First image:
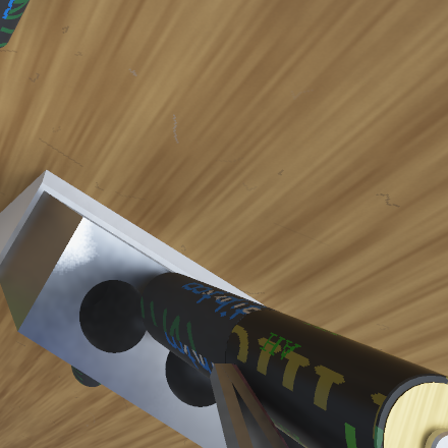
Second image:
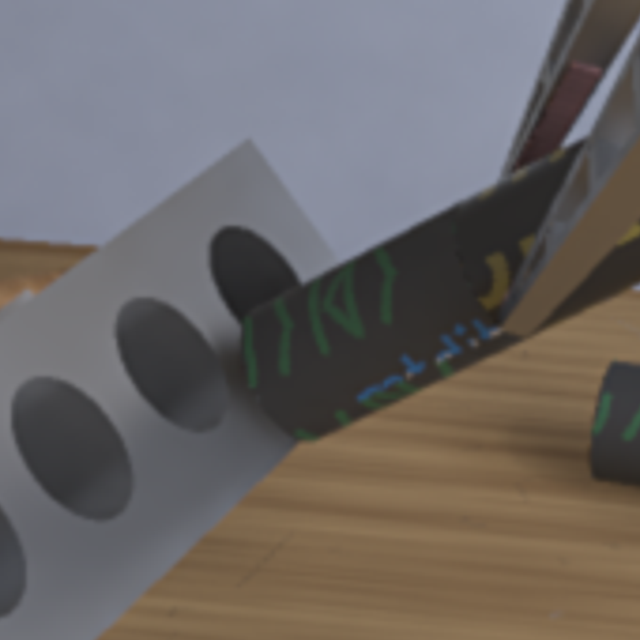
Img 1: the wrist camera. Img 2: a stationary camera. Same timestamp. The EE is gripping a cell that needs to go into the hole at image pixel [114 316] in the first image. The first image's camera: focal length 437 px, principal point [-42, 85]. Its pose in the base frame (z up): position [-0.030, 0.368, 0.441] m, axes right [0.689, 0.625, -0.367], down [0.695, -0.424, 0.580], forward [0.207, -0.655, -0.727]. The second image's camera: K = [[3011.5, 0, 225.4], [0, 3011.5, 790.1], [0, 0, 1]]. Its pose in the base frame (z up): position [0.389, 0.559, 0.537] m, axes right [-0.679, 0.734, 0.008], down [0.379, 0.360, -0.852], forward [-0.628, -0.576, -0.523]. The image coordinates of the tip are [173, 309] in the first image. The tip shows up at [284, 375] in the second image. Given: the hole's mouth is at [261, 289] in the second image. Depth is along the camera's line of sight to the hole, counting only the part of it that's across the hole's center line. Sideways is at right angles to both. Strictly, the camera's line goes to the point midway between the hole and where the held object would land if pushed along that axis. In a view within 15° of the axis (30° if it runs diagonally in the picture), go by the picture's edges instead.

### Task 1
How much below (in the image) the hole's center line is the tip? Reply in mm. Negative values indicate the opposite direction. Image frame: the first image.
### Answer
-13.8
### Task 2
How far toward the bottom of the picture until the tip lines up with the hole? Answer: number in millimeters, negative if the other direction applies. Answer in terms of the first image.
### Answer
13.8
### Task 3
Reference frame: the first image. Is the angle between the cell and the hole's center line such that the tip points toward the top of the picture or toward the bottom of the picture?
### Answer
Down
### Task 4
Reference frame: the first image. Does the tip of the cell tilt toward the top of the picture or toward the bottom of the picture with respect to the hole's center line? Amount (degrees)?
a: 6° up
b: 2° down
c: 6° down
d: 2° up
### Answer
c
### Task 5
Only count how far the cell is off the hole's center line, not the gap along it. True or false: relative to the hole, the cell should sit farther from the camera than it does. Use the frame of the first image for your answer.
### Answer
False
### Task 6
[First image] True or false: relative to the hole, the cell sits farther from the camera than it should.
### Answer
True
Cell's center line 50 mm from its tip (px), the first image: [322, 389]
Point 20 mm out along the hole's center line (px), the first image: [144, 350]
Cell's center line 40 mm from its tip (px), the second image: [511, 261]
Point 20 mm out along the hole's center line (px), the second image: [358, 219]
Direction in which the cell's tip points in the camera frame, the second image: [-0.77, 0.31, 0.56]
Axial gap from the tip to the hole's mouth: 2.6 mm
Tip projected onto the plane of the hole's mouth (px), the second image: [271, 384]
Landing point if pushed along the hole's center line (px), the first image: [169, 305]
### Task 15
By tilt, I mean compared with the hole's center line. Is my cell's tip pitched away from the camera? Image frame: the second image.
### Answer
No.
